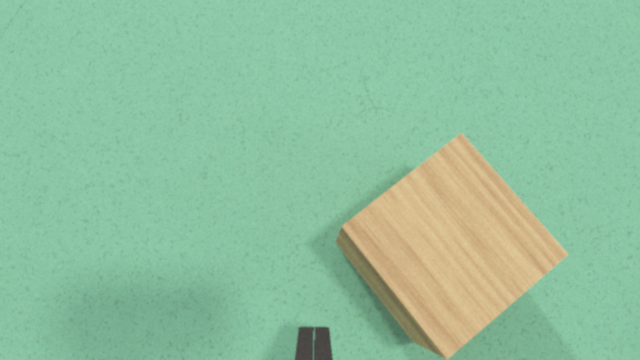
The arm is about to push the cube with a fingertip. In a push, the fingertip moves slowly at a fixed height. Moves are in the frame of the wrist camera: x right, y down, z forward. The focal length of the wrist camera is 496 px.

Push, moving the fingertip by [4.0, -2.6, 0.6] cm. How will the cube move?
It slides along with almost no turn.
